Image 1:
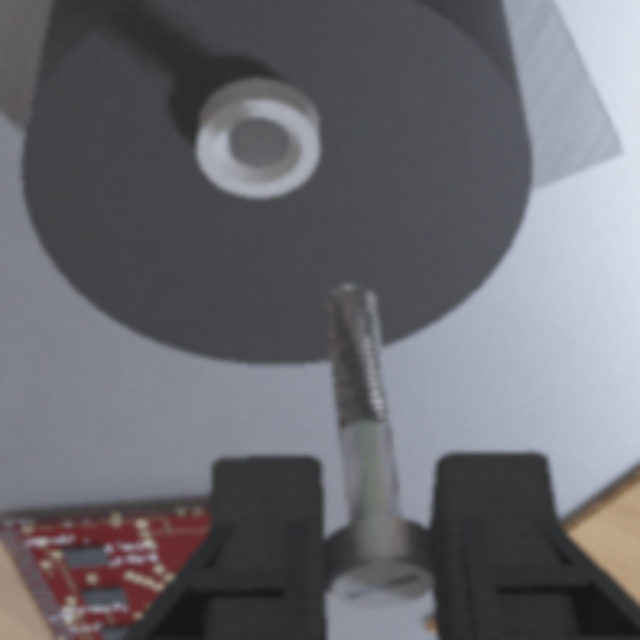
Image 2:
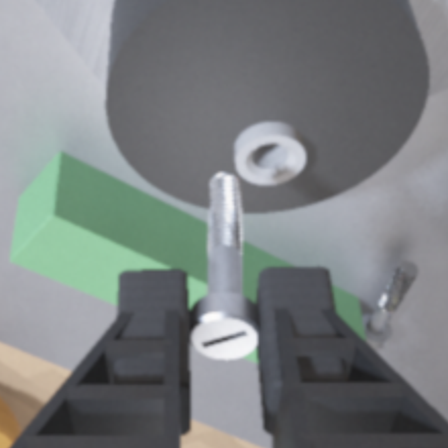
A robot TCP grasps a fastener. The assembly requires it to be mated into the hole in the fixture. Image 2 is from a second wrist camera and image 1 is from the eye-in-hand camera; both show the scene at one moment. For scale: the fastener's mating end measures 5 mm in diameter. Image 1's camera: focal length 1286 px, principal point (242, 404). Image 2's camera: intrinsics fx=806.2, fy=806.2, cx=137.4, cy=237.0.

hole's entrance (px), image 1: (258, 150)
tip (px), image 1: (349, 299)
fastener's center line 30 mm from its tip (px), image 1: (381, 576)
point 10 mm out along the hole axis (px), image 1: (256, 218)
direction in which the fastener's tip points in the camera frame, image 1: [-0.04, -0.82, 0.57]
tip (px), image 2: (225, 183)
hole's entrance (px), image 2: (270, 160)
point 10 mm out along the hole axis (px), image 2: (275, 203)
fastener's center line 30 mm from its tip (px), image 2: (224, 333)
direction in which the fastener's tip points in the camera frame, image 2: [0.08, -0.70, 0.71]
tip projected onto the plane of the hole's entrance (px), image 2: (221, 127)
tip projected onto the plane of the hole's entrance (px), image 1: (345, 209)

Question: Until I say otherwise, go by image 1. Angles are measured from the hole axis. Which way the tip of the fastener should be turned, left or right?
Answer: It should be turned to the right.

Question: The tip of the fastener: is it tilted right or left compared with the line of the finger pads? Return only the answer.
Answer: left

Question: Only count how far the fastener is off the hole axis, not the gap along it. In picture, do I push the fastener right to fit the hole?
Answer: No

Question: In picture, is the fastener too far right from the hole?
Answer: Yes

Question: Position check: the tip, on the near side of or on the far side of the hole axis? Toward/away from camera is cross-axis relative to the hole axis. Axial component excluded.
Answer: far side

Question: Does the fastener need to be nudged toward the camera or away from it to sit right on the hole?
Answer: Toward it

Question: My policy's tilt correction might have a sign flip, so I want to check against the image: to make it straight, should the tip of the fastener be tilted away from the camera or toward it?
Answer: The tip should be tilted away from the camera.

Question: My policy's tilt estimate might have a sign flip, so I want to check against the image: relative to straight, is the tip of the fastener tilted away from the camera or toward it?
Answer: The tip is tilted toward the camera.

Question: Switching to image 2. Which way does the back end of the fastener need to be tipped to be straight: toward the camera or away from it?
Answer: The back end needs to be tipped away from the camera.

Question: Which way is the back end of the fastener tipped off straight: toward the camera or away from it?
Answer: The back end is tipped toward the camera.
